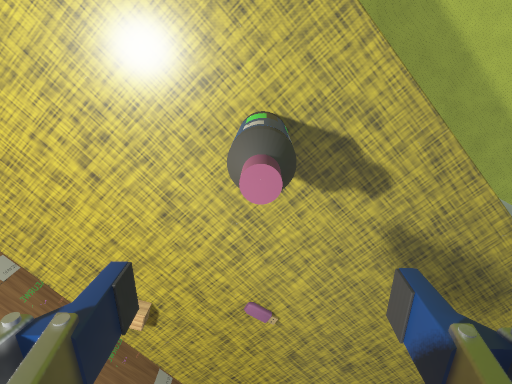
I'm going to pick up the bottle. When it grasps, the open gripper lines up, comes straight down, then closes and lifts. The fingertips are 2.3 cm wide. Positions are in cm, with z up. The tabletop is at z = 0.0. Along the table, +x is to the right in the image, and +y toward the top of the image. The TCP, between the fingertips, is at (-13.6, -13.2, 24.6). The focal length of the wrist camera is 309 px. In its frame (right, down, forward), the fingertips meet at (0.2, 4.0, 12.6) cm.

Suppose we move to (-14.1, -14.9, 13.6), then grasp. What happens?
The fingers miss it, and close on air.

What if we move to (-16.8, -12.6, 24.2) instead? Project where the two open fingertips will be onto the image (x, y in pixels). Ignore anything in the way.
(61, 266) and (310, 272)

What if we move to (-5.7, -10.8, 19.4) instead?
(312, 189) and (511, 192)

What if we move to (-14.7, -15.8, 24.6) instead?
(118, 333) and (354, 339)

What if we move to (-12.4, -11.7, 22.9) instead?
(173, 233) and (410, 238)

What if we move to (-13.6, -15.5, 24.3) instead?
(145, 324) and (379, 330)

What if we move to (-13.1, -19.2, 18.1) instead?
(193, 297) and (347, 301)

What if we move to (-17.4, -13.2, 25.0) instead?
(37, 291) and (296, 297)
